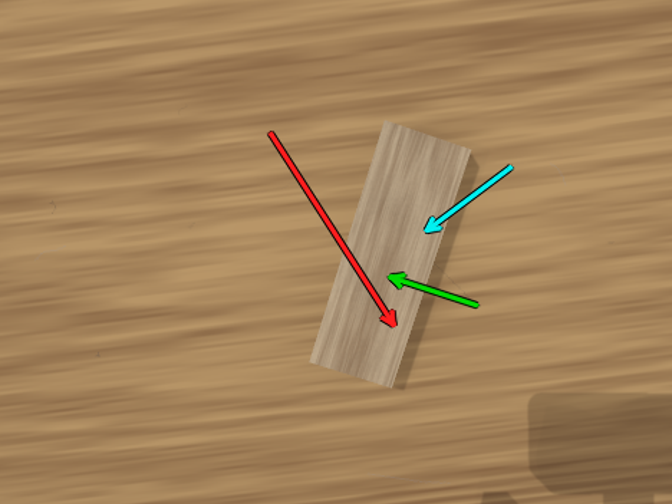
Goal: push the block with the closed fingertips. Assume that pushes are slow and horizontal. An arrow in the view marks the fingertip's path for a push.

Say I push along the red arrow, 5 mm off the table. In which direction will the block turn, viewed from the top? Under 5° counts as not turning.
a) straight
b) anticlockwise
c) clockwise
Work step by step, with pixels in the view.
The push goes from (270, 133) to (393, 324).
In the view, it goes mostly down.
The center of mass is at (389, 255).
The push's line passes left of the center of mass.
Pushing down, left of the center of mass, turns it counterclockwise.
Answer: b
